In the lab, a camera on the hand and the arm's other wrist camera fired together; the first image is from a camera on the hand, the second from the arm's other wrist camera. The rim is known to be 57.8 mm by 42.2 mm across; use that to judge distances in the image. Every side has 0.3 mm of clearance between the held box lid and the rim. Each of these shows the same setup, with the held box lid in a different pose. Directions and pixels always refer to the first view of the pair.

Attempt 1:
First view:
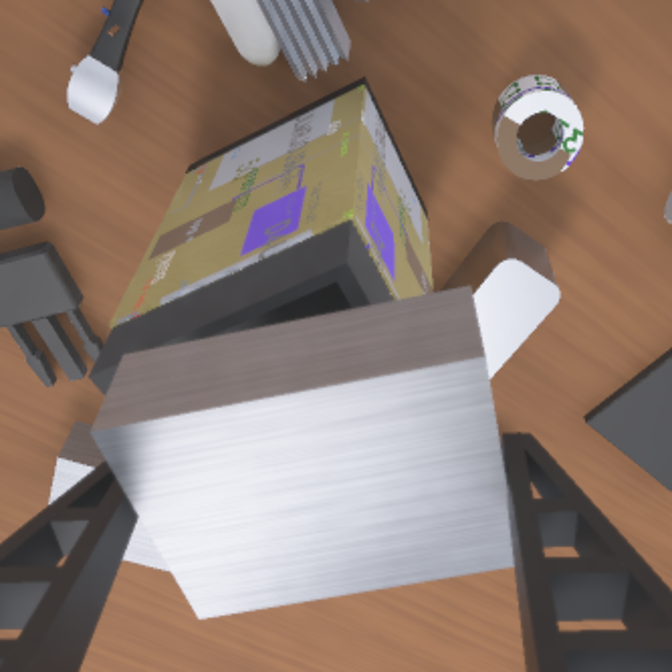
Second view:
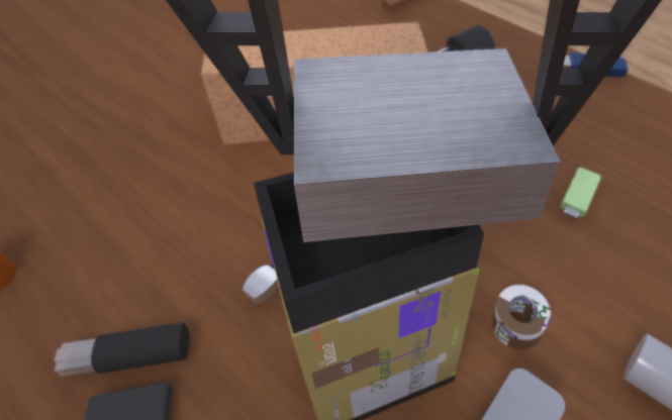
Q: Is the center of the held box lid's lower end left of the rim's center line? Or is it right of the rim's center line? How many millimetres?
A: 11.9 mm right
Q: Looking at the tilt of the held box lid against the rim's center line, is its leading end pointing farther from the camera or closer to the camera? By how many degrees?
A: 1° farther
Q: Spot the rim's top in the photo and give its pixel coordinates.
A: [269, 404]
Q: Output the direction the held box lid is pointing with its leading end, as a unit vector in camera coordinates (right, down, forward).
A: [-0.04, -0.65, 0.76]

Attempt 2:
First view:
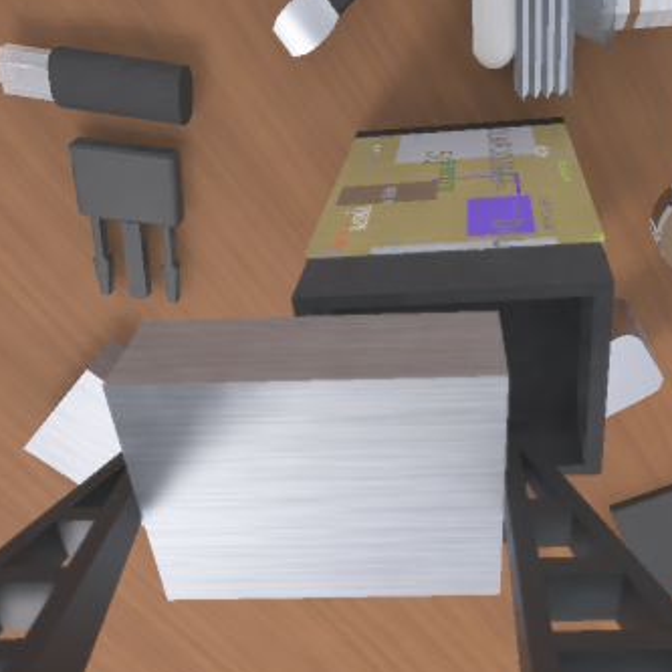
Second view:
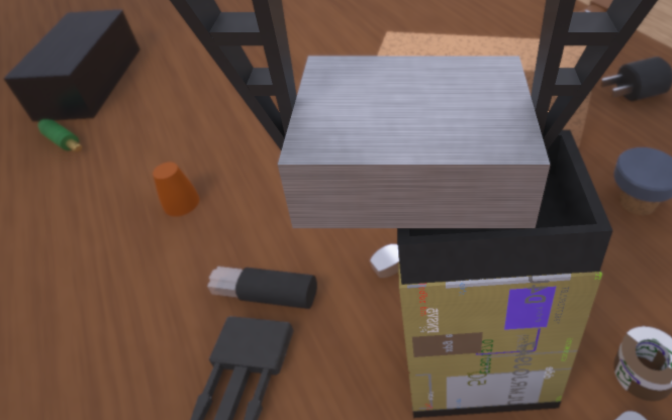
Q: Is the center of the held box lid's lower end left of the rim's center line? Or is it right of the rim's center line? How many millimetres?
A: 22.4 mm left
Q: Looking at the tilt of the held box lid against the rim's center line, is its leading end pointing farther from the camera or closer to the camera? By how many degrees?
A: 1° farther
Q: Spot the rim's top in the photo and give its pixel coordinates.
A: [456, 392]
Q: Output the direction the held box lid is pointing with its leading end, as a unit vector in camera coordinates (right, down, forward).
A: [0.01, -0.60, 0.80]

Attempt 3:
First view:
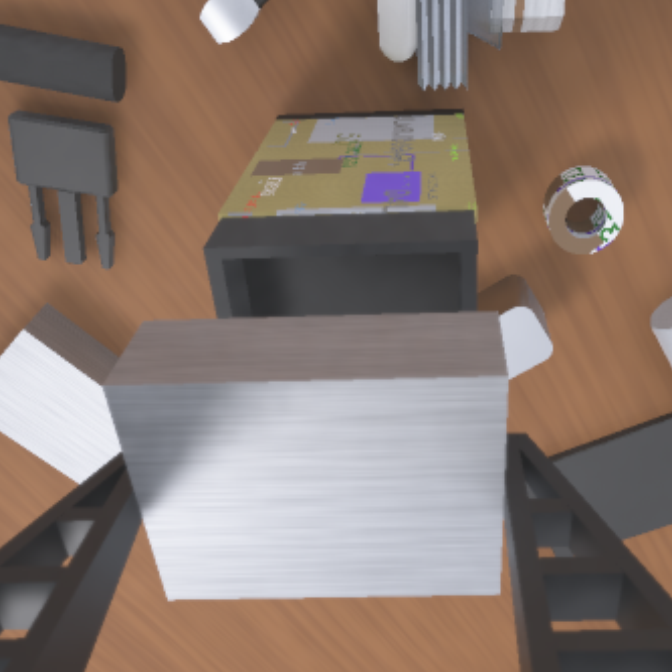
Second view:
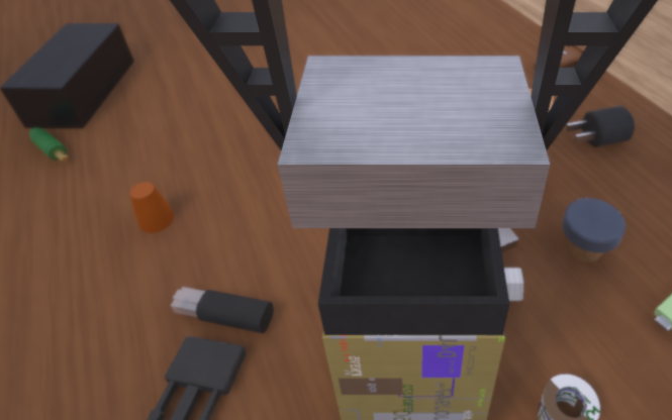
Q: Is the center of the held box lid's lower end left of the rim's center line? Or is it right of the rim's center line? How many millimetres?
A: 0.0 mm
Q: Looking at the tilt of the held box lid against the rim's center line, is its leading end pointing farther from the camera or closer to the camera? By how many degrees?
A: 0°
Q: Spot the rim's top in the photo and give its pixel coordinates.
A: [348, 335]
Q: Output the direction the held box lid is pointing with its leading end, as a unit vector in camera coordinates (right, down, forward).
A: [0.01, -0.60, 0.80]

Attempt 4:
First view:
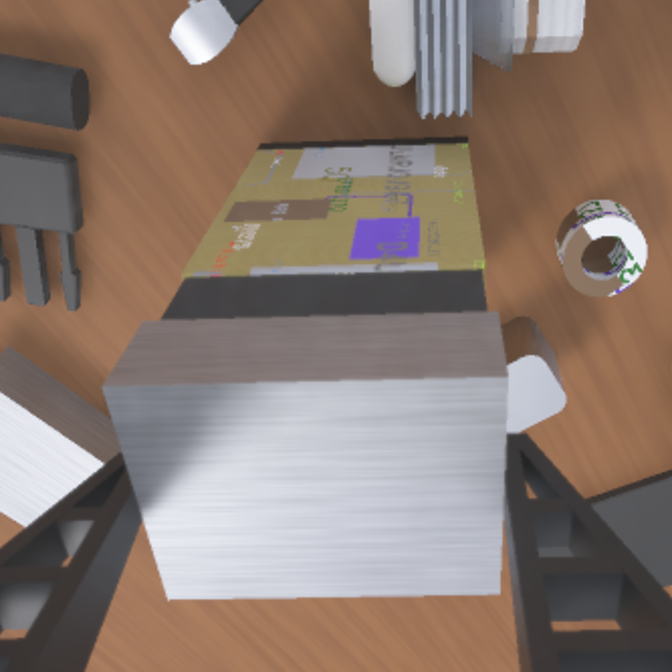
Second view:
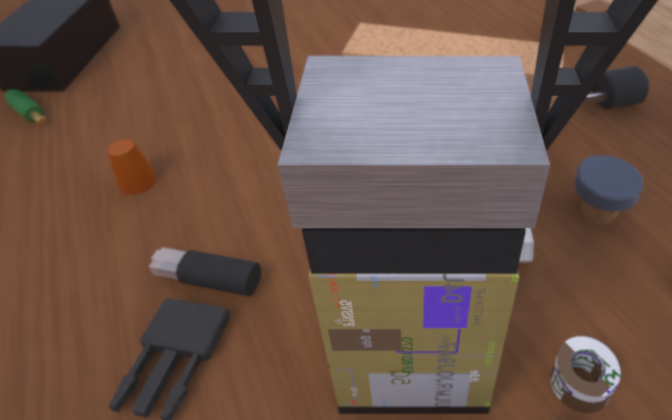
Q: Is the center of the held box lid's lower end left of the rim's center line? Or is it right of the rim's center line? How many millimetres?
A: 0.0 mm
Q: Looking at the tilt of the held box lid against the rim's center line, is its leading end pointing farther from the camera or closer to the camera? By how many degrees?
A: 0°
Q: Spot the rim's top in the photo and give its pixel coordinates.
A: [334, 417]
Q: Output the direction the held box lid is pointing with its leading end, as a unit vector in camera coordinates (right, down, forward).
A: [0.01, -0.60, 0.80]

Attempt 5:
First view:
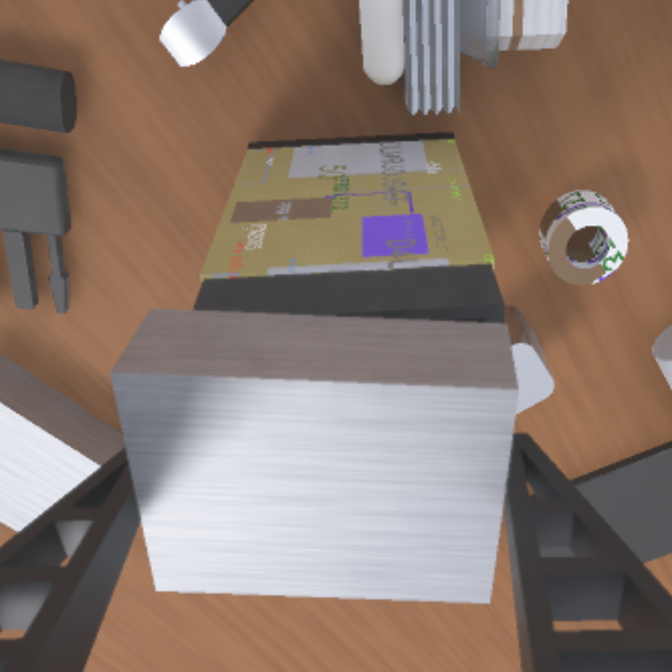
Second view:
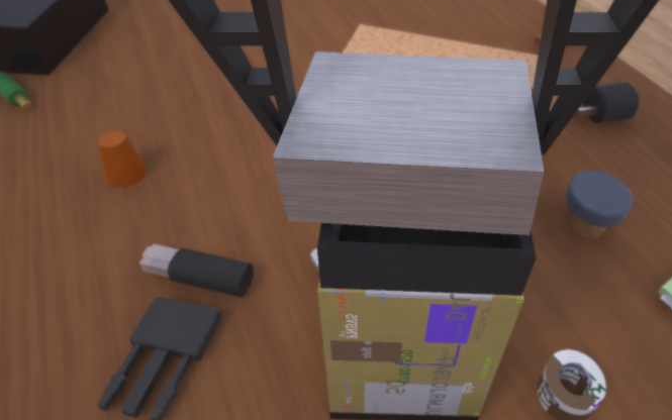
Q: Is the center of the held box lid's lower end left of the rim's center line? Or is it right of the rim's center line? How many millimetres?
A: 4.4 mm left
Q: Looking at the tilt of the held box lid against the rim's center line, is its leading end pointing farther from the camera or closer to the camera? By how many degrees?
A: 0°
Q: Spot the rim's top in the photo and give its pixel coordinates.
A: [356, 410]
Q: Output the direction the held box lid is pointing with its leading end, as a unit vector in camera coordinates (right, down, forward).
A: [0.01, -0.60, 0.80]
